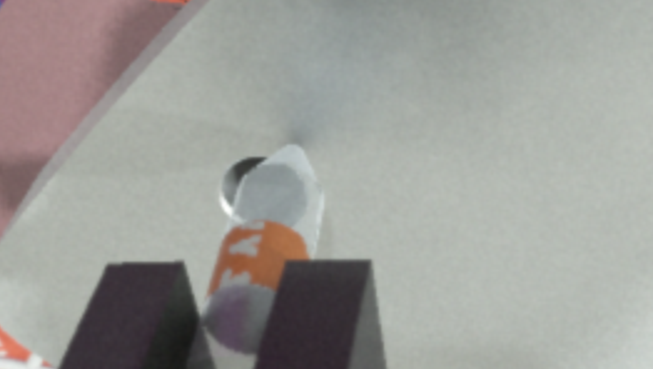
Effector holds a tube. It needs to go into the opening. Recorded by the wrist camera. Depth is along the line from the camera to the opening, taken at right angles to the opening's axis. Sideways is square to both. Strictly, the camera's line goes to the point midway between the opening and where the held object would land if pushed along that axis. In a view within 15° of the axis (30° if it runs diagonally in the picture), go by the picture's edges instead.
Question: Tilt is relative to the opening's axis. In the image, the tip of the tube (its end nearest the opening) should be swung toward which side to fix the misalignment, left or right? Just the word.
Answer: right
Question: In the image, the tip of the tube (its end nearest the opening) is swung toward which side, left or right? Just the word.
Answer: left
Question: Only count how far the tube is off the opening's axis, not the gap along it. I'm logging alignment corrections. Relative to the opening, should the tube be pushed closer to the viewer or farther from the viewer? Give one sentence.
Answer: It should be pushed farther from the viewer.
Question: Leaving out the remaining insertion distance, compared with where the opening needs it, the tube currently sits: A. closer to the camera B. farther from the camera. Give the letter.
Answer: A
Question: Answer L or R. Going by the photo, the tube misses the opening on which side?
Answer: R
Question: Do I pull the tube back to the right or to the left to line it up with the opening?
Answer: left
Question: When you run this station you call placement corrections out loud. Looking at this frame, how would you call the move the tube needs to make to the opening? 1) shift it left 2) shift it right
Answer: 1
